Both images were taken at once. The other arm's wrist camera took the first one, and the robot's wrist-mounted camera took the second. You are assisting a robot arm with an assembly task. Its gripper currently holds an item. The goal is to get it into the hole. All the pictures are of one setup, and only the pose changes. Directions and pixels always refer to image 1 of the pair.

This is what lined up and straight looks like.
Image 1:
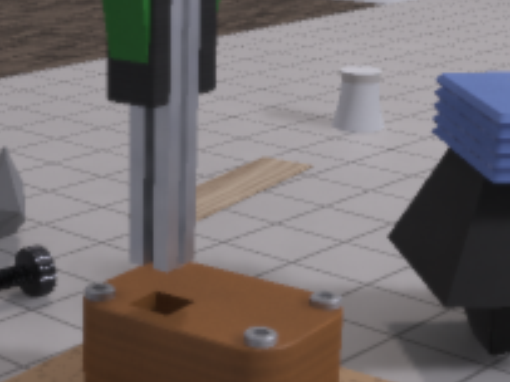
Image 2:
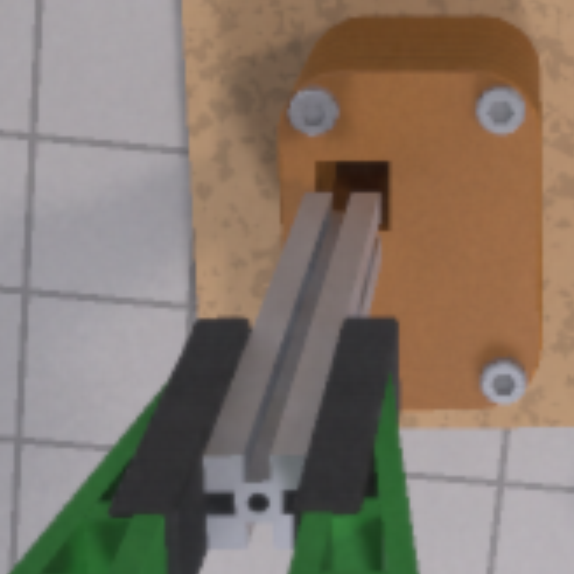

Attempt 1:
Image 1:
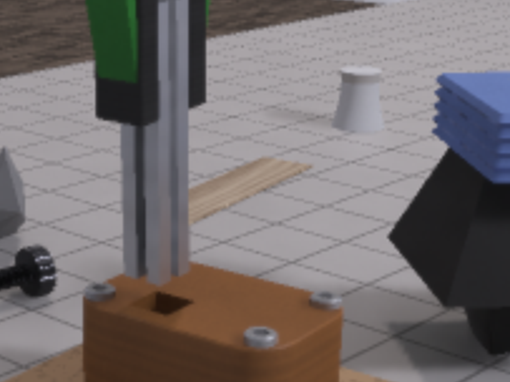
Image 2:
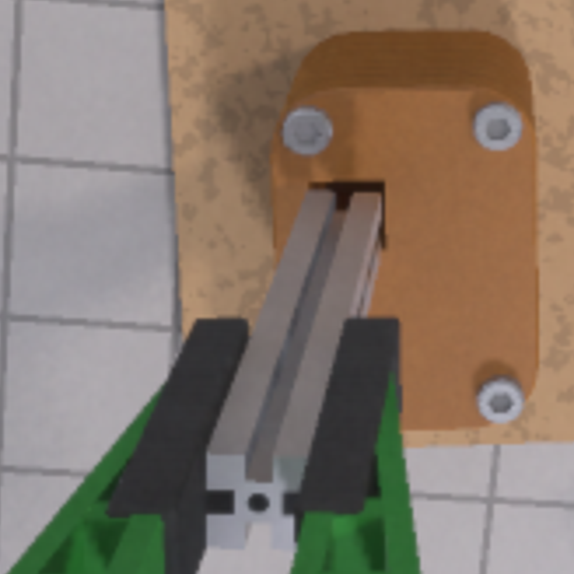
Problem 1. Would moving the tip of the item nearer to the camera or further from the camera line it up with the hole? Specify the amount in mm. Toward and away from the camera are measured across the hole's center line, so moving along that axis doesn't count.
nearer, 1.0 mm
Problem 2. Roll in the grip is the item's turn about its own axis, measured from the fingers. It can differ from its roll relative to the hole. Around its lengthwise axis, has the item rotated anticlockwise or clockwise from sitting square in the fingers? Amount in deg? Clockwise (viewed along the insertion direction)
clockwise, 2.7°
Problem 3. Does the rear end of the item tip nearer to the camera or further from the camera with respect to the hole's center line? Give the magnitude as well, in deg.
nearer, 1.8°
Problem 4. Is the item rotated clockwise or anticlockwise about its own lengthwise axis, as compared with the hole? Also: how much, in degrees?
clockwise, 2.7°
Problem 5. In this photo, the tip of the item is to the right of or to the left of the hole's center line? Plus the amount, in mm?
left, 1.1 mm
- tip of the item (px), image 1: (156,273)
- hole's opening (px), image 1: (161,303)
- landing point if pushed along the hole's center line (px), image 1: (156,301)
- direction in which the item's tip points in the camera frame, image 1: [0.03, 0.93, 0.35]

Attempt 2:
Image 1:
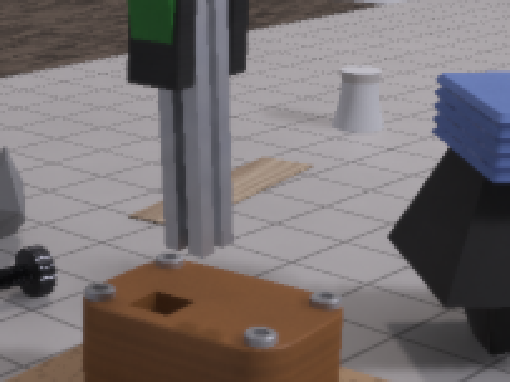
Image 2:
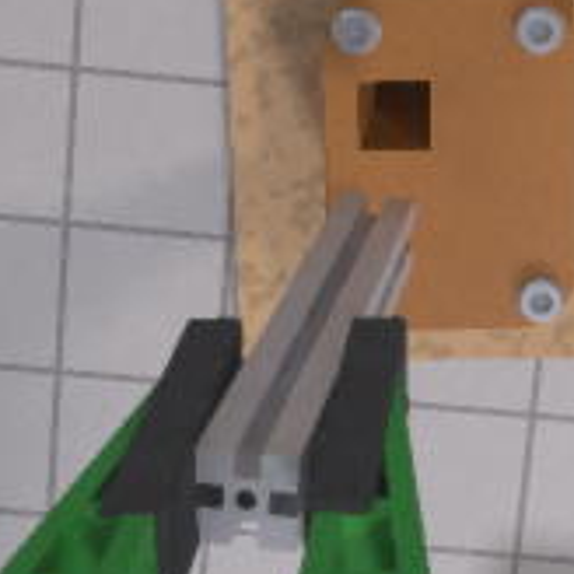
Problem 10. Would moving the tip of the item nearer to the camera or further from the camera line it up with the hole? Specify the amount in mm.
further, 6.7 mm
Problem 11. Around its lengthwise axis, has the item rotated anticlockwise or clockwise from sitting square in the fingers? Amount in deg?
clockwise, 4.3°
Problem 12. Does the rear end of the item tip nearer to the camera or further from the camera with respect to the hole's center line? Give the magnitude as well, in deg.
nearer, 4.5°
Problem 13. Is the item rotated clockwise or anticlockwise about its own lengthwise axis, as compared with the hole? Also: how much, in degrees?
clockwise, 4.3°
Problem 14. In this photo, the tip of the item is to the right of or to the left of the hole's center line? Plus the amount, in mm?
right, 7.8 mm
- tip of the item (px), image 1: (199,245)
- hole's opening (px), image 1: (161,303)
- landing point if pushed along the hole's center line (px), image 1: (197,315)
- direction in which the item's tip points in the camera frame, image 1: [0.06, 0.92, 0.40]

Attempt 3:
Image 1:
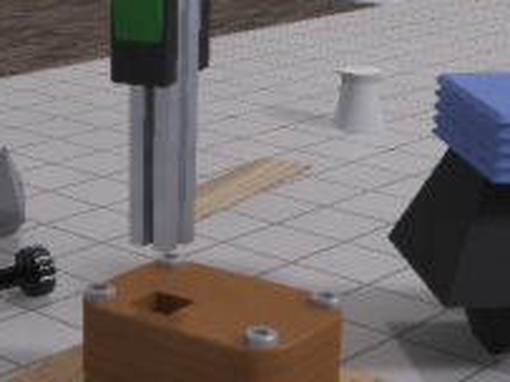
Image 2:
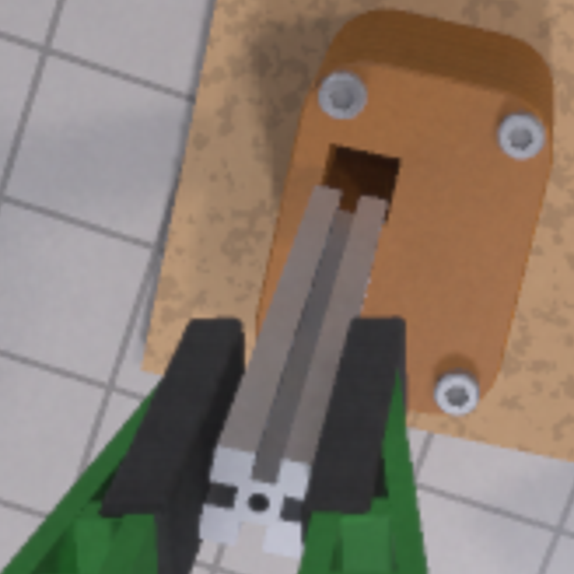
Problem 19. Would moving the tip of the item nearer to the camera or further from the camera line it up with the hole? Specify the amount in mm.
further, 0.1 mm
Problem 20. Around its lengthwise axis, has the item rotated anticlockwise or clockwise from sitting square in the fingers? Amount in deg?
clockwise, 13.7°
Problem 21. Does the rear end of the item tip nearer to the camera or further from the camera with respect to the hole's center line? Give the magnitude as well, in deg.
further, 0.4°
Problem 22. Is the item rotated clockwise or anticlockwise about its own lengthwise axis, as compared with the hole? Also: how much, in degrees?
0.0°
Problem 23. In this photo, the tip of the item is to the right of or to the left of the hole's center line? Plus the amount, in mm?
left, 0.1 mm
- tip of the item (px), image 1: (161,242)
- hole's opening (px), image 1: (161,303)
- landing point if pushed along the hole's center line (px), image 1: (160,303)
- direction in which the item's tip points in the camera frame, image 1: [0.00, 0.95, 0.32]

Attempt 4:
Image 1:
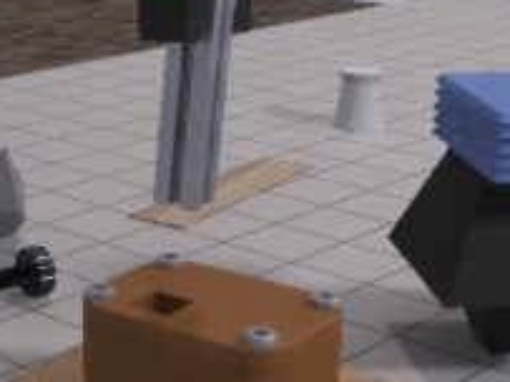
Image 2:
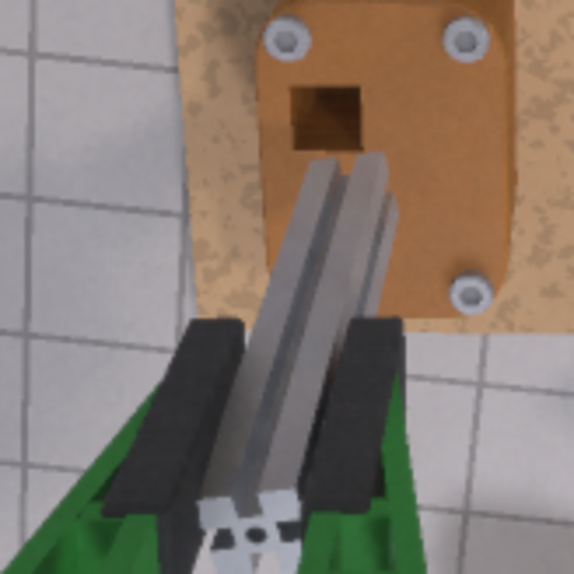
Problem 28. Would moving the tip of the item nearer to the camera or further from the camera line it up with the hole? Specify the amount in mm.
nearer, 6.3 mm
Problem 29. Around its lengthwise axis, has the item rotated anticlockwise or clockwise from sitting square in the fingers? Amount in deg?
anticlockwise, 9.5°
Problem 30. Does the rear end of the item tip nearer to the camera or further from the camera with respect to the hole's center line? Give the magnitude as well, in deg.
nearer, 3.1°
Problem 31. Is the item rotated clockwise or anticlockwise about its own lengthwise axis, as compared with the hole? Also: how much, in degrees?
anticlockwise, 9.2°
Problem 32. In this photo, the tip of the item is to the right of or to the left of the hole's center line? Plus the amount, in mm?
right, 4.4 mm
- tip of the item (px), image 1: (183,200)
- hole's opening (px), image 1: (161,303)
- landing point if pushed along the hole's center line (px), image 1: (181,292)
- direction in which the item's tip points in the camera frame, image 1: [-0.07, 0.92, 0.38]

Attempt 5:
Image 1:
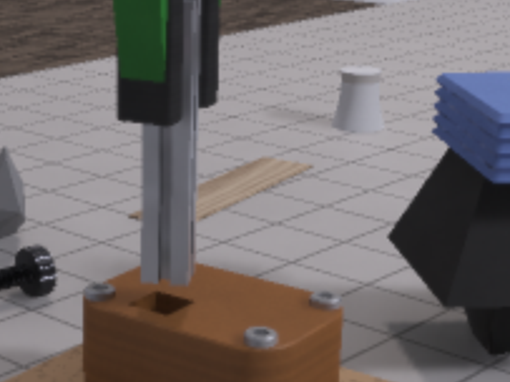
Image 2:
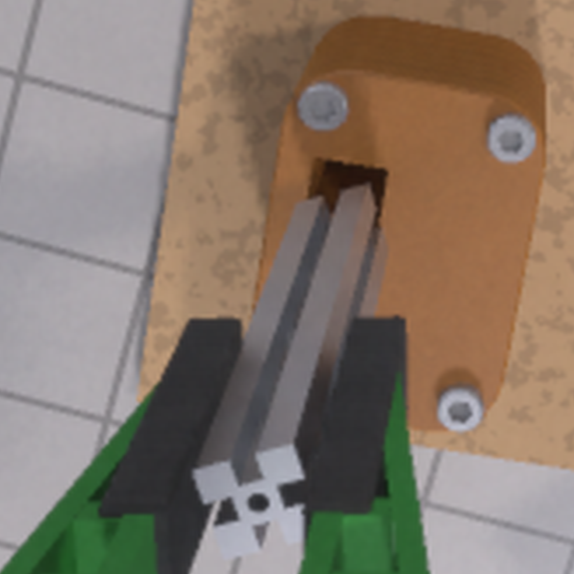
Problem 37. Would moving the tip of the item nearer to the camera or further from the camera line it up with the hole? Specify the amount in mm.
further, 0.1 mm
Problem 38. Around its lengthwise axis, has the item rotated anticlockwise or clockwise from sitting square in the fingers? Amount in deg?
anticlockwise, 15.1°
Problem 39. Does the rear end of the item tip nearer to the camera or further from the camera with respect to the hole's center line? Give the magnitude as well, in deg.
0.0°
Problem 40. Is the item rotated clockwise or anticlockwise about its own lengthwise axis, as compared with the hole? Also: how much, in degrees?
anticlockwise, 25.7°
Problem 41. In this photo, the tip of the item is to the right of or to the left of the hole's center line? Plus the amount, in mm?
right, 1.4 mm
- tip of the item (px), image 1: (168,276)
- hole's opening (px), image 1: (161,303)
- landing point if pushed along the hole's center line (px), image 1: (167,303)
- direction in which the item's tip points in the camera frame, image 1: [0.01, 0.95, 0.33]
